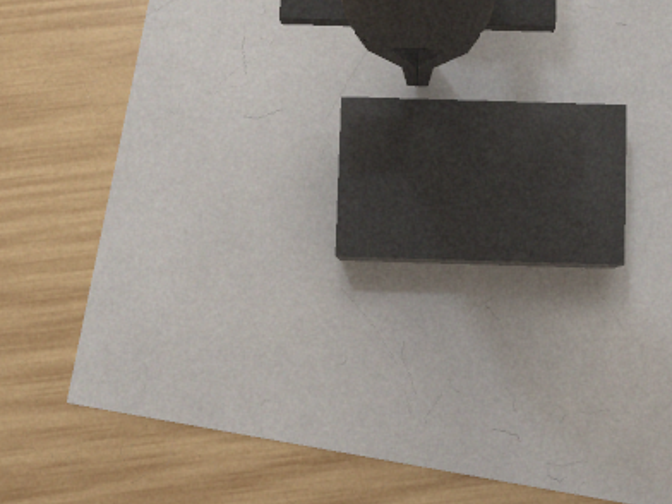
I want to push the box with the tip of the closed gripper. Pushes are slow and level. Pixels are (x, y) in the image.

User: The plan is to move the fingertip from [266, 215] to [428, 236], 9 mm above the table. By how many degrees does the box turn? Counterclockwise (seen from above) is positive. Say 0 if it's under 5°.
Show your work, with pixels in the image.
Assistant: In the image, it goes mostly right.
The center of mass is at [480, 184].
The push's line passes below the center of mass.
Pushing right, below the center of mass, turns it counterclockwise.
Answer: 10
